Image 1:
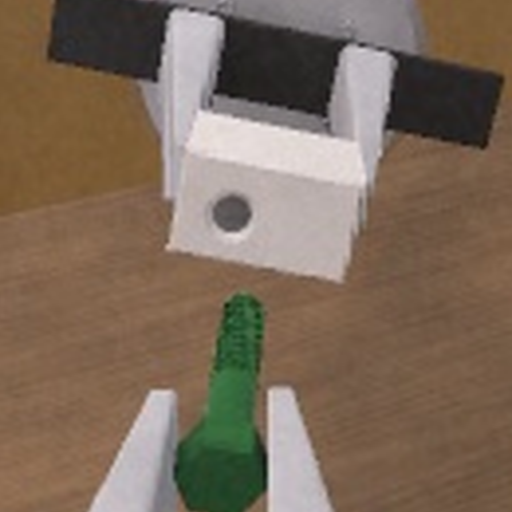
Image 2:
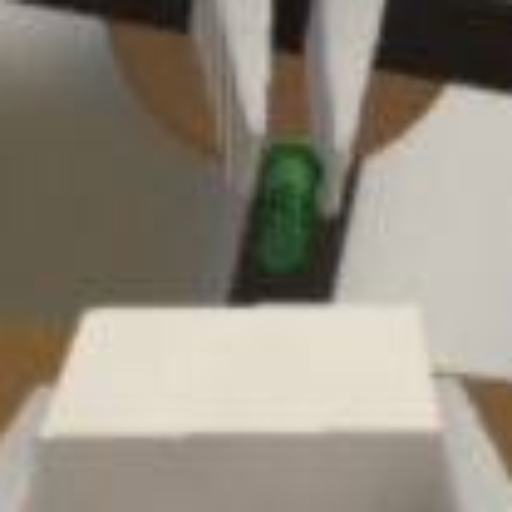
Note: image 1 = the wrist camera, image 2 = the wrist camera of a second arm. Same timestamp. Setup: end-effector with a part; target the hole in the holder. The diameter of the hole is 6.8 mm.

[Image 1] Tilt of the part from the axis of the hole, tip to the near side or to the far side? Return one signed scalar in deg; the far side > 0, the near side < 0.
-2
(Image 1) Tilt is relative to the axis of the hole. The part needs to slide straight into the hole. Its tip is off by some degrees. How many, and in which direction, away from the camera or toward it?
2 degrees, toward the camera.
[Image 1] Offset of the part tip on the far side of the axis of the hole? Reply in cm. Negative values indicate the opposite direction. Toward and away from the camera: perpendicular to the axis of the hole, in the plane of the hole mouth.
-0.07
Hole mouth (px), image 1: [231, 216]
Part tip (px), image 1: [244, 312]
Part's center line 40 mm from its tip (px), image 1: [221, 469]
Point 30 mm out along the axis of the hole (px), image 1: [221, 279]
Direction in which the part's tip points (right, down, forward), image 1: [-0.01, -0.36, 0.93]
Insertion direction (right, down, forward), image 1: [-0.03, -0.32, 0.95]
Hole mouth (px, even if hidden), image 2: [315, 404]
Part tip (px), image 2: [282, 249]
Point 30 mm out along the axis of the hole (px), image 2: [313, 292]
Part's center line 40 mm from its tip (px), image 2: [289, 171]
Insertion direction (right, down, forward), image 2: [0.03, 0.30, -0.95]
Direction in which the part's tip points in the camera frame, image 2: [0.02, 0.26, -0.97]
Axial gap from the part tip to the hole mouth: 4.28 cm
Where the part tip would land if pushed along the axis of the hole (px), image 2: [276, 395]
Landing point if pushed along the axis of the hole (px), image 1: [254, 215]
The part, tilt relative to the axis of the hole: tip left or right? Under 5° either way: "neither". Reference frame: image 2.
neither
